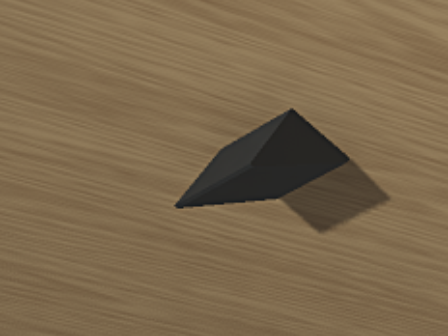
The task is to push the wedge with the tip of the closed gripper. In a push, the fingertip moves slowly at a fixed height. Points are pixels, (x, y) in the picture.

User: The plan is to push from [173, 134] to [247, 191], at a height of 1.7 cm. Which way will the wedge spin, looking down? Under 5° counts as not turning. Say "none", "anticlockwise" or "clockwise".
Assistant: anticlockwise

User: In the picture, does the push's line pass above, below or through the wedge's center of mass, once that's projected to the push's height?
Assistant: Below it

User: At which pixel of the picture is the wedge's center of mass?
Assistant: [263, 165]
